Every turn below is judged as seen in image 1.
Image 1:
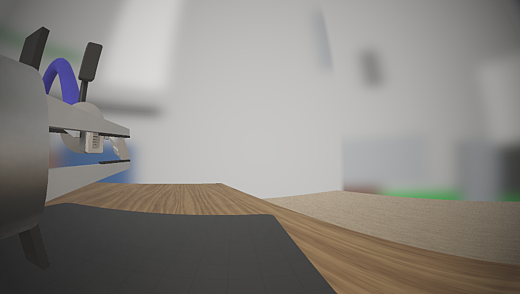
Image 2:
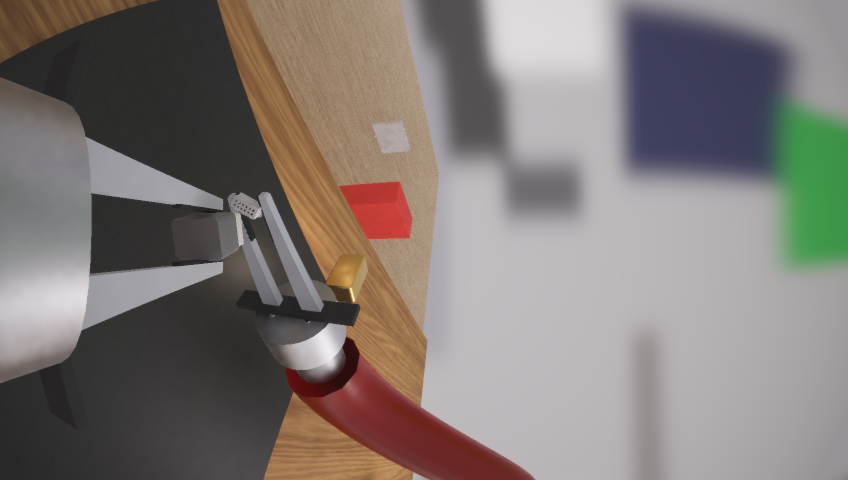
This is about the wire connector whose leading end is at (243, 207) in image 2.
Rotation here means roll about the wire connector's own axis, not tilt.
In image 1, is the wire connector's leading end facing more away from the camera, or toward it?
away
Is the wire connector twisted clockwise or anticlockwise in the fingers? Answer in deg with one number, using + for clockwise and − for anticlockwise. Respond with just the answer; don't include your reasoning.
-31
